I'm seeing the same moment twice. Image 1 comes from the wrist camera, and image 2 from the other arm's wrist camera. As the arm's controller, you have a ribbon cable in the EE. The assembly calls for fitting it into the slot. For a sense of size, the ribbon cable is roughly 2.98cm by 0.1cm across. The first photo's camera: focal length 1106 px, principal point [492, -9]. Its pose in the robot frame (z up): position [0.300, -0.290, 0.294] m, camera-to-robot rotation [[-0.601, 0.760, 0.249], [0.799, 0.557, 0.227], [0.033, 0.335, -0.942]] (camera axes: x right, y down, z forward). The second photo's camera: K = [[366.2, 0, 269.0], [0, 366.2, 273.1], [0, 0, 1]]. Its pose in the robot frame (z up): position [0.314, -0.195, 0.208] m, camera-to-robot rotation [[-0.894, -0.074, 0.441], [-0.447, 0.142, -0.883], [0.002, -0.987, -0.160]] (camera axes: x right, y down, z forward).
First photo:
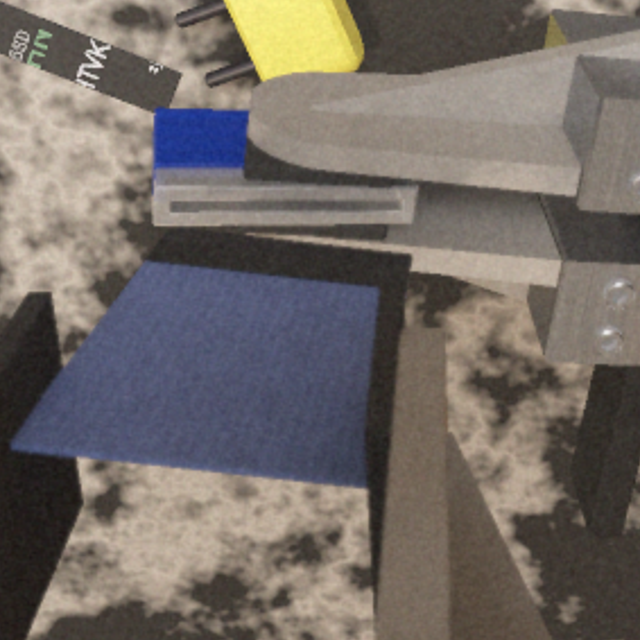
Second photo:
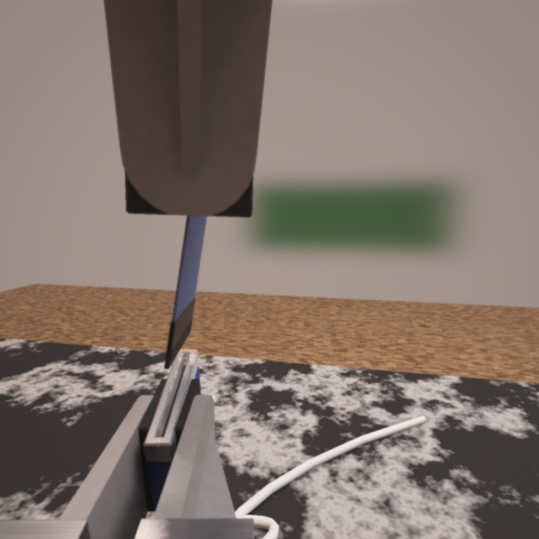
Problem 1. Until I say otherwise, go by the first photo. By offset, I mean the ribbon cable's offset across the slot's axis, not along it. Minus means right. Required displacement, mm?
-0.8 mm

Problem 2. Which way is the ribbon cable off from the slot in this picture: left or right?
left

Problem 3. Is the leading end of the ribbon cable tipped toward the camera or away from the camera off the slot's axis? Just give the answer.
away

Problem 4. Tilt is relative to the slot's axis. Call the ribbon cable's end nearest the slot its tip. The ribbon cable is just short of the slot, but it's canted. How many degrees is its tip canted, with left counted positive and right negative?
-14°

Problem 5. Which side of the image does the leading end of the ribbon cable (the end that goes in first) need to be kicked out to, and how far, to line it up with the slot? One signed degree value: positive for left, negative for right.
14°

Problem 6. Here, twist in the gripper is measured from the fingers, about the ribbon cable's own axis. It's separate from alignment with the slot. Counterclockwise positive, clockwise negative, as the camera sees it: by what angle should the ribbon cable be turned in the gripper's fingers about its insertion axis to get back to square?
8°

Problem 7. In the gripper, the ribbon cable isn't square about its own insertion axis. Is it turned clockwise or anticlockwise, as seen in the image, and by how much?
clockwise, 8°

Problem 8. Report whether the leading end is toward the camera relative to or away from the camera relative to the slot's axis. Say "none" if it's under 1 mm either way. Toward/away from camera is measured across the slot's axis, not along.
toward

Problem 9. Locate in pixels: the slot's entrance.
[290, 207]

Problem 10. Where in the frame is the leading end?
[291, 243]

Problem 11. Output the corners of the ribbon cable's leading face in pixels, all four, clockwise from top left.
[173, 226], [410, 253], [409, 261], [172, 234]

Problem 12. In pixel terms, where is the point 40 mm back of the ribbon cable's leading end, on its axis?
[208, 425]

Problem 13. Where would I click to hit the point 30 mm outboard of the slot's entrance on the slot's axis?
[321, 353]

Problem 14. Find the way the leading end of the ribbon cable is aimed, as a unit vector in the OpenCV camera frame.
[0.00, -0.17, 0.99]

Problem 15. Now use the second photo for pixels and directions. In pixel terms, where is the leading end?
[179, 347]

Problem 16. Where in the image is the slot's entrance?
[174, 388]

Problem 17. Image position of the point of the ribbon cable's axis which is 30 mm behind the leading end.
[197, 225]

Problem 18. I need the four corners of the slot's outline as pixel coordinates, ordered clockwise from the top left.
[183, 352], [189, 352], [163, 436], [155, 436]

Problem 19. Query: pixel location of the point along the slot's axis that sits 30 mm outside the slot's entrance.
[162, 281]

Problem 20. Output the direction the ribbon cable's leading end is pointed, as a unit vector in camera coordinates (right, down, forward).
[-0.16, 0.98, 0.09]

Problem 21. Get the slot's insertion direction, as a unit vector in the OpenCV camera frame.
[-0.01, 0.92, 0.40]

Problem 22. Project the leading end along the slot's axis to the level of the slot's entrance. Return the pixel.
[183, 384]

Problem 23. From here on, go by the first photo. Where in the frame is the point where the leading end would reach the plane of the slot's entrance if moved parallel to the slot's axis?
[281, 194]

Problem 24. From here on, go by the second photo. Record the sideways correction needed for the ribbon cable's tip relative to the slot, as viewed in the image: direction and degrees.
Right, 14°
